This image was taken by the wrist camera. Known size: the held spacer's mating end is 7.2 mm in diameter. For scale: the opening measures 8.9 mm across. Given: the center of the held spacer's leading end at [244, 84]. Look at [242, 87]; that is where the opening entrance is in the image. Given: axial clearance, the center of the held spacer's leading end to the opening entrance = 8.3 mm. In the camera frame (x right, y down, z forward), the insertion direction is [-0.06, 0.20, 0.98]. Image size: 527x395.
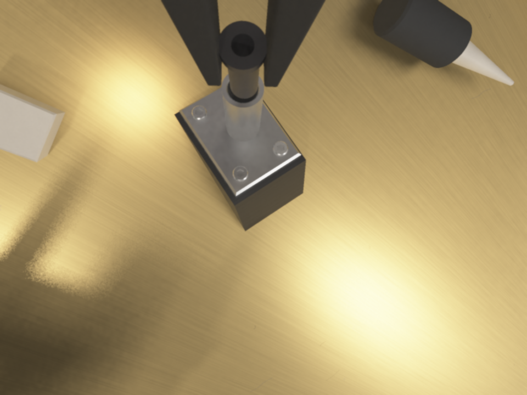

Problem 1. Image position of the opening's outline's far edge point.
[242, 73]

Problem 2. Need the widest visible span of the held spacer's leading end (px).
28 px

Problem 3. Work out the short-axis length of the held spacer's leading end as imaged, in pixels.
27 px

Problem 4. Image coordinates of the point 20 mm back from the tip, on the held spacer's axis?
[242, 48]

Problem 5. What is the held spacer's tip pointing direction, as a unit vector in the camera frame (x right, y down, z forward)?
[-0.05, 0.03, 1.00]

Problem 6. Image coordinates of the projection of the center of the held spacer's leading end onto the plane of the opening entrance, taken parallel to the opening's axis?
[244, 100]

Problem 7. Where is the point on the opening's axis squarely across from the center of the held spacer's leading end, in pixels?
[242, 71]

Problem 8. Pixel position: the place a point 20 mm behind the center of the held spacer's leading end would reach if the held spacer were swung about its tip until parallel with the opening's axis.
[244, 31]

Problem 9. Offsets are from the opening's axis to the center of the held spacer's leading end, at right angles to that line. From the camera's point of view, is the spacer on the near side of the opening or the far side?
The near side.

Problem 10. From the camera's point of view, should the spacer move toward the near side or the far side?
Toward the far side.

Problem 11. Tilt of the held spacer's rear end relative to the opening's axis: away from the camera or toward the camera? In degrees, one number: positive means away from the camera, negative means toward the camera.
-10

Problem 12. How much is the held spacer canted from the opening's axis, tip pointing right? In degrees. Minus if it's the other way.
1
